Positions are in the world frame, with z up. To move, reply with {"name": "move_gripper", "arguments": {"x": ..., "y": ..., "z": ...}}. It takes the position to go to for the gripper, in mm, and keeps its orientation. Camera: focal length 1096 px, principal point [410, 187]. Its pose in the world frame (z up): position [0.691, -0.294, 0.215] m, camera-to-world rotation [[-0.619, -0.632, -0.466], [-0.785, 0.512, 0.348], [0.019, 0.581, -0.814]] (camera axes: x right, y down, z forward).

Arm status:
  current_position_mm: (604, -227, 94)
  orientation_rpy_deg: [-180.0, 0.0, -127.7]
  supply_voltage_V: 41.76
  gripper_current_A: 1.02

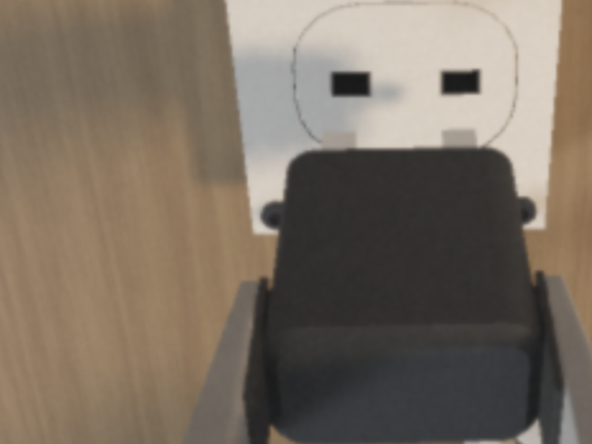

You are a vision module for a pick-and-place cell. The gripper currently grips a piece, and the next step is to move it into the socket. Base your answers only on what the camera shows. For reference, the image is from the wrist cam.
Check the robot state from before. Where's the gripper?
(604, -227, 94)
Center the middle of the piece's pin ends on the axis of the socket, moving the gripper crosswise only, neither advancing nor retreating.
{"name": "move_gripper", "arguments": {"x": 603, "y": -228, "z": 94}}
